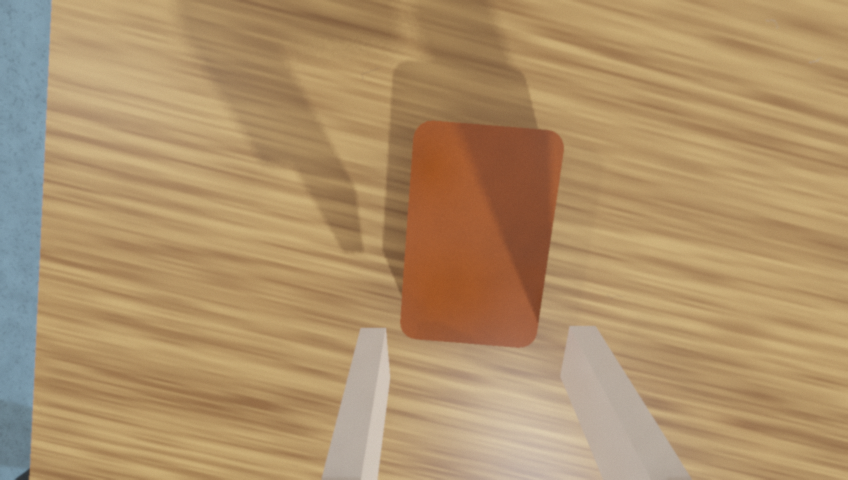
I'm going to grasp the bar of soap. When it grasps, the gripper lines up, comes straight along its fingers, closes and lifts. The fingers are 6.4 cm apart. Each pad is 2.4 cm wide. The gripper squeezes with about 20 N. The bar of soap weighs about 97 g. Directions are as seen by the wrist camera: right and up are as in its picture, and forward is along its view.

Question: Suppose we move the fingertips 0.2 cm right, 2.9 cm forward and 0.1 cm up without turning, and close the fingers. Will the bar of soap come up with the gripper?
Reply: Yes.
